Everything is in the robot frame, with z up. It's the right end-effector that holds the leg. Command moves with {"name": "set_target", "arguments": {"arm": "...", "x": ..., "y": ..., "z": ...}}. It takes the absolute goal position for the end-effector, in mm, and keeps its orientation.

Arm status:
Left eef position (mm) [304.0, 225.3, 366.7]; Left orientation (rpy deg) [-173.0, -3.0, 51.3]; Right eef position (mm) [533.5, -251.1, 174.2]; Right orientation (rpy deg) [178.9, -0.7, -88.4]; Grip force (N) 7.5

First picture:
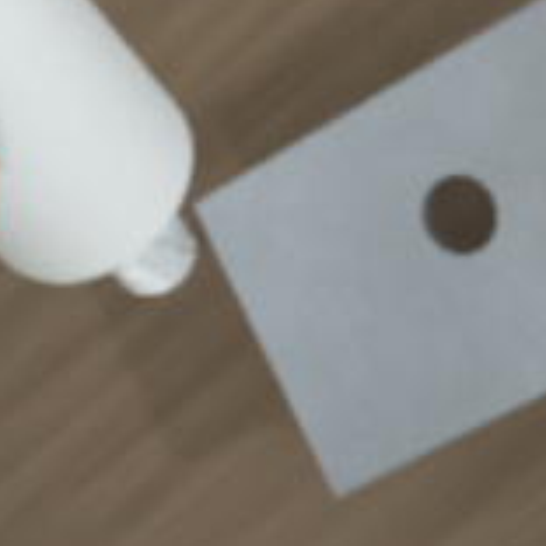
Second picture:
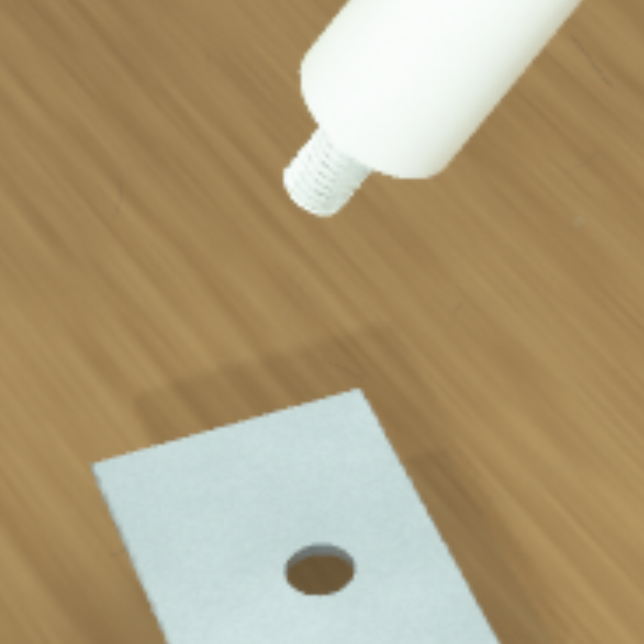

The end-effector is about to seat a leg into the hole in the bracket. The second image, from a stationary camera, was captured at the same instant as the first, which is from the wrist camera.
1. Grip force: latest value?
7.5 N
